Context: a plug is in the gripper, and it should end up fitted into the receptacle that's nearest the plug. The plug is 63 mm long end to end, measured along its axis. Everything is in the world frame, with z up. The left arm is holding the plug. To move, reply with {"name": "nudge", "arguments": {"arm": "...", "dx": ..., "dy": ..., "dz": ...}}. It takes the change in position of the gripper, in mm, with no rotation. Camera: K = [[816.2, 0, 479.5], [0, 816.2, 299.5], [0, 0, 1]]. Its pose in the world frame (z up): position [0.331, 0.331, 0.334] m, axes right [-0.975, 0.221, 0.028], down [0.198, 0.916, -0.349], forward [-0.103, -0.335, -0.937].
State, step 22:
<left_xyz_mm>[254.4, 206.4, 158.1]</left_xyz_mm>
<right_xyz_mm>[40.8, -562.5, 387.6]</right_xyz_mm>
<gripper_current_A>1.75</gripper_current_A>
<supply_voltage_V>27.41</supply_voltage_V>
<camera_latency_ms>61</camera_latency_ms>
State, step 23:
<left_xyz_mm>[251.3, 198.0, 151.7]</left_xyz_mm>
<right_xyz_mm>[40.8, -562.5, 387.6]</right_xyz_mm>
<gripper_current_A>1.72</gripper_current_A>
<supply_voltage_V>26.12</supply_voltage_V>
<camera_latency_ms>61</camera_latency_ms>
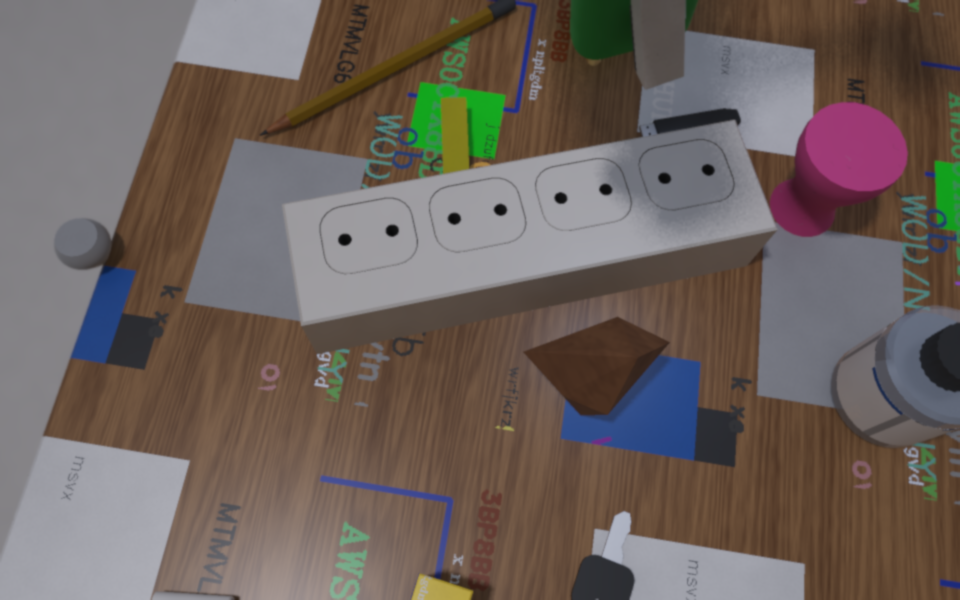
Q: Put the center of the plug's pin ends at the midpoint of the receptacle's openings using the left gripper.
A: {"name": "nudge", "arguments": {"arm": "left", "dx": -0.9, "dy": 0.4, "dz": -91.3}}
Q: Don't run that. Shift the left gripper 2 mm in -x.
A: {"name": "nudge", "arguments": {"arm": "left", "dx": -2.0, "dy": 0.0, "dz": 0.0}}
